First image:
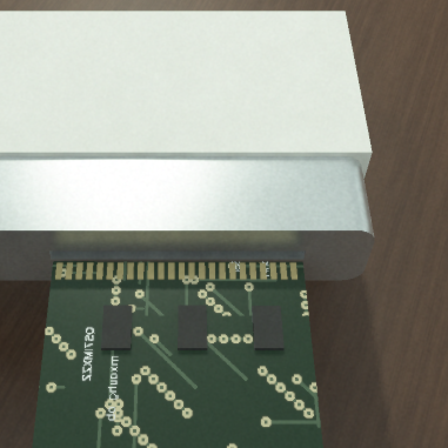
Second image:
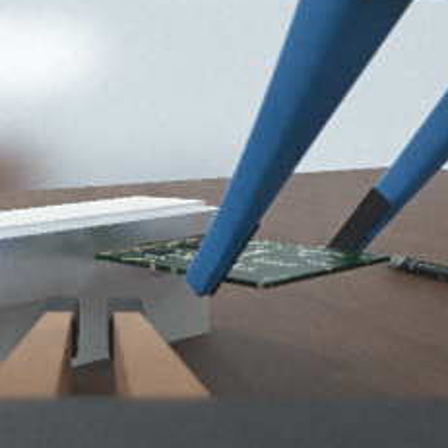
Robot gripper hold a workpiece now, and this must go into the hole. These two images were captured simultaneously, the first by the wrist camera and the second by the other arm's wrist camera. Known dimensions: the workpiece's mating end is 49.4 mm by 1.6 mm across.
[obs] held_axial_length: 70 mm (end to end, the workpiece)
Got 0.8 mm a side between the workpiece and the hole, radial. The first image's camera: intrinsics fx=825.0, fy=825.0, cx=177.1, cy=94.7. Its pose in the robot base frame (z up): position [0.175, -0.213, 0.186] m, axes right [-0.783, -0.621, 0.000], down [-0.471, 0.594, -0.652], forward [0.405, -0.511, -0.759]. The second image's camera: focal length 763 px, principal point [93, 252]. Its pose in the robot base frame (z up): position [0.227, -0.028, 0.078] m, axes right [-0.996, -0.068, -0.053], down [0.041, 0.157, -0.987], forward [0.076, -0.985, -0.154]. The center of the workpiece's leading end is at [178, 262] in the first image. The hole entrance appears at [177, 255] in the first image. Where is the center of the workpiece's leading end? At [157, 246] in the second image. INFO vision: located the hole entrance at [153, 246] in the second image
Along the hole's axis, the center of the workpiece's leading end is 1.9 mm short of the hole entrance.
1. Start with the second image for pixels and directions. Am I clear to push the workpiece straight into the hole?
Yes. It's lined up and straight, so guide it straight in.

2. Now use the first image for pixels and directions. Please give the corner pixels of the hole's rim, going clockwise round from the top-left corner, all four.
[49, 251], [305, 251], [303, 259], [51, 259]

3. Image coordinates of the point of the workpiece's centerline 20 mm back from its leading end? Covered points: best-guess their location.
[177, 360]

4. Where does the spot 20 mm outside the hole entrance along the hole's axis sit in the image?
[177, 351]

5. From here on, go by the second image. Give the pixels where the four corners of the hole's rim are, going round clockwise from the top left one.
[89, 251], [210, 233], [210, 241], [90, 261]

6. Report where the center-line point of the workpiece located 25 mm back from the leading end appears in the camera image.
[209, 253]

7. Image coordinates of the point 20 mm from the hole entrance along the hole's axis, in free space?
[194, 252]

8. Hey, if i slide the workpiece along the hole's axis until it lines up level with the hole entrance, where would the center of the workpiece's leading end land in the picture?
[153, 245]

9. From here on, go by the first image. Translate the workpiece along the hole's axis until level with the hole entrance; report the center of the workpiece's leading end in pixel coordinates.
[178, 254]
